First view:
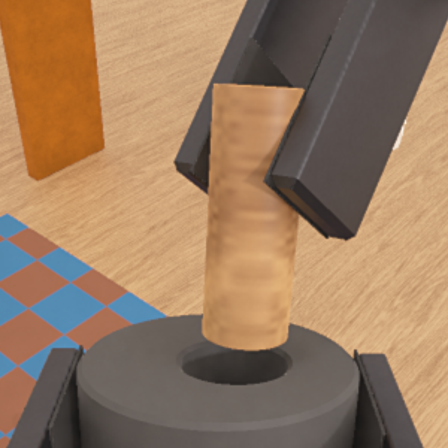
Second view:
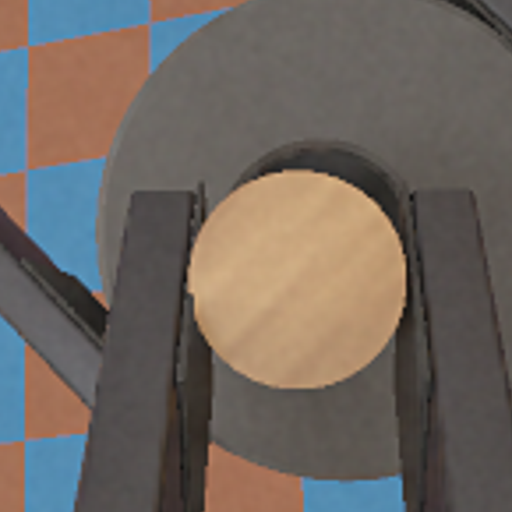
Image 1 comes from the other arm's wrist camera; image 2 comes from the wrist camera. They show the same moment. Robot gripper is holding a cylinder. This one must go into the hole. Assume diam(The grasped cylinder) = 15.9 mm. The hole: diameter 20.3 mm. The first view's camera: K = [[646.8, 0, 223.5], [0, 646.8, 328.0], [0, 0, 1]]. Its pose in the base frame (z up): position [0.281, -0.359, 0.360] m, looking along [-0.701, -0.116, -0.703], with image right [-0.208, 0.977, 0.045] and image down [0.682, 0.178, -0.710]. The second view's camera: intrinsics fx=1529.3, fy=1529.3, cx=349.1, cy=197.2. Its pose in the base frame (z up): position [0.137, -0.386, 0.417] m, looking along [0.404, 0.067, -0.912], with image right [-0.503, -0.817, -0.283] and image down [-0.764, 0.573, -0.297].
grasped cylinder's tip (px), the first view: (244, 332)
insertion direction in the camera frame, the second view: [-0.03, 0.03, 1.00]
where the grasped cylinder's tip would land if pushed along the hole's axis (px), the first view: (243, 357)
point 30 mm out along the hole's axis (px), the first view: (238, 198)
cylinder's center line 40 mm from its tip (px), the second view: (299, 278)
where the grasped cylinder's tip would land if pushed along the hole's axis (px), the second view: (315, 263)
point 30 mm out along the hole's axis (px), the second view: (324, 244)
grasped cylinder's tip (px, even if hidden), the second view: (316, 264)
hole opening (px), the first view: (234, 359)
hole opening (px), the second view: (320, 243)
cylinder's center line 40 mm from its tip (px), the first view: (261, 106)
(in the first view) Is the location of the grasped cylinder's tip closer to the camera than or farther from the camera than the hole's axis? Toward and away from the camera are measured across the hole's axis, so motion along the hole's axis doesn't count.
farther
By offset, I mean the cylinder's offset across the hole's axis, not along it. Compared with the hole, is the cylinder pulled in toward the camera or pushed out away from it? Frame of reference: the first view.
Pushed out
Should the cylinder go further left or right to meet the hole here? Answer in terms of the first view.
left
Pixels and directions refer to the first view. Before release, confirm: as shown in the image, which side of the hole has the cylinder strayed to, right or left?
Right
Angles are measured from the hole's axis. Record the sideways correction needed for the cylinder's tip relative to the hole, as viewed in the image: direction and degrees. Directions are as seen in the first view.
Right, 2.1°
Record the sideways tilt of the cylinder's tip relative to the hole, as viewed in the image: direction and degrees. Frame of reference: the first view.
Left, 2.1°
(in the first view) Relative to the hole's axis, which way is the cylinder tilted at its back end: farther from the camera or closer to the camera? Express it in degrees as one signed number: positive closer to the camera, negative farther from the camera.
1.1
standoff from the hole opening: 5.0 mm
